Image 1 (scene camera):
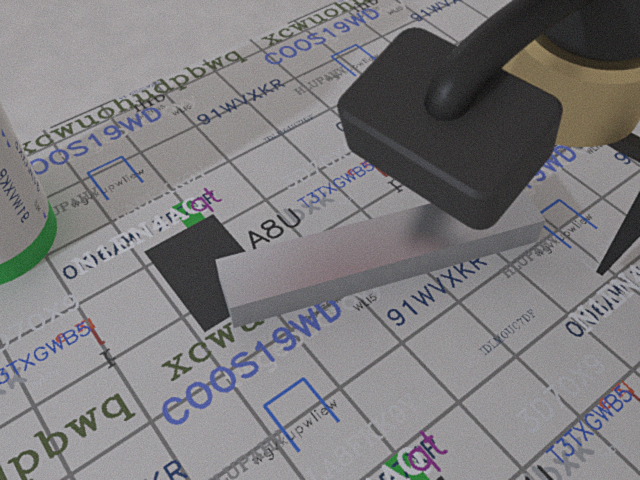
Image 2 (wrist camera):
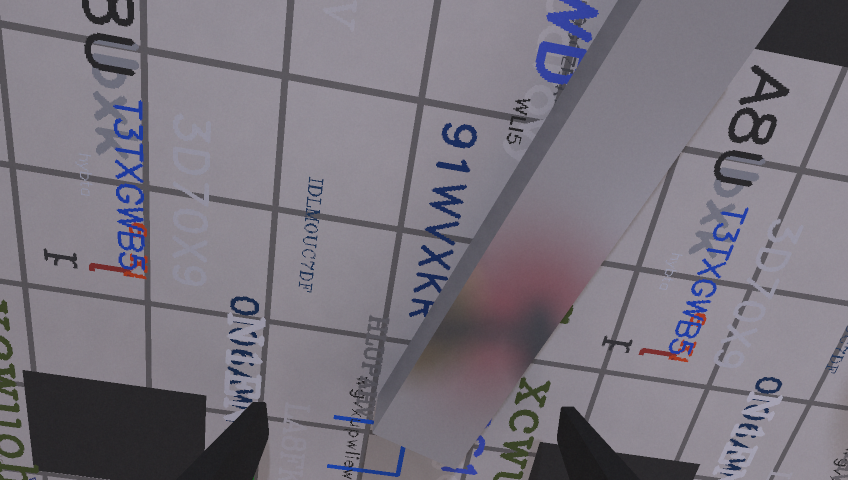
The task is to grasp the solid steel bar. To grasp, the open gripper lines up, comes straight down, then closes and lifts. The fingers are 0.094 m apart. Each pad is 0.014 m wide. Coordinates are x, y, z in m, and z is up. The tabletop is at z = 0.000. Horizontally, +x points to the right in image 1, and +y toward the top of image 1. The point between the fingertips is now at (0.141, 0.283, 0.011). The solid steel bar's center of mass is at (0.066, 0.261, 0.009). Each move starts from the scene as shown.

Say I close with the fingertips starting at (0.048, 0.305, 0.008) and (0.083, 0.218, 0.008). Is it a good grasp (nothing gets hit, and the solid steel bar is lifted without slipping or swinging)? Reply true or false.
true

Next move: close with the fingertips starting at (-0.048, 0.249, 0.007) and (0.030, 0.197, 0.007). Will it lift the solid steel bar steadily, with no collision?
No

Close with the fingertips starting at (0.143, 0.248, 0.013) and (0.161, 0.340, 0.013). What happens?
It slips out as the fingers close.
